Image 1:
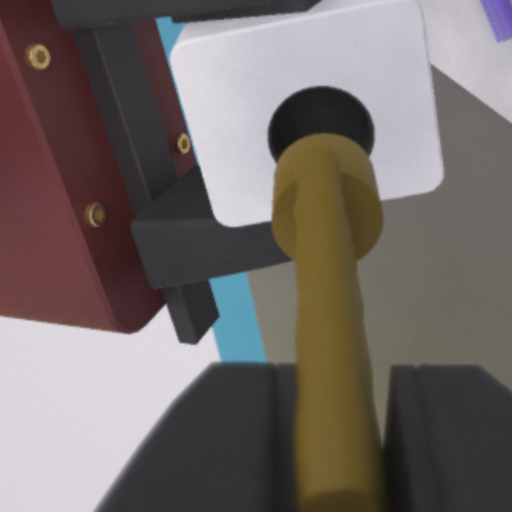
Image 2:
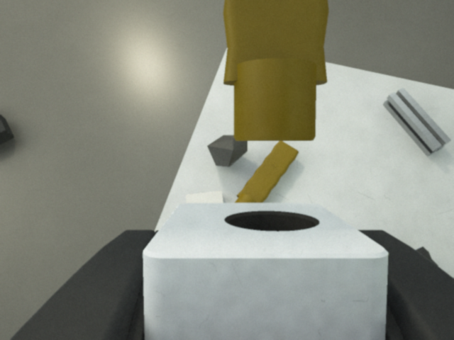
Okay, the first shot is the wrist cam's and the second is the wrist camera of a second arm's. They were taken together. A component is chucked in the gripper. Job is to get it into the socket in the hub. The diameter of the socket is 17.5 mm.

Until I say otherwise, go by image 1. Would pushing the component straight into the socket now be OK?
Yes. It's lined up and straight, so guide it straight in.
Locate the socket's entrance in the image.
(321, 137)
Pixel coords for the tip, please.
(324, 178)
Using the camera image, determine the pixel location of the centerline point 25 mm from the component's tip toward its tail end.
(330, 262)
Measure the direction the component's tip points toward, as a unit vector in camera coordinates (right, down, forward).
[0.00, -0.47, 0.88]
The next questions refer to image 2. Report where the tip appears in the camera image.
(274, 140)
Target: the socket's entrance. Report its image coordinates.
(271, 219)
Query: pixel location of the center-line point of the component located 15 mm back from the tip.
(274, 63)
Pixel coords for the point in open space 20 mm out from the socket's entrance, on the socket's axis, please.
(272, 119)
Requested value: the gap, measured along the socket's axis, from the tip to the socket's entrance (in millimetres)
15.9 mm
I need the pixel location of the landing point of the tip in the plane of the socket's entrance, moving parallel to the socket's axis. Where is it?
(273, 219)
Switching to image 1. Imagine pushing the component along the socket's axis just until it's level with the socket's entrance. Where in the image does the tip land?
(321, 139)
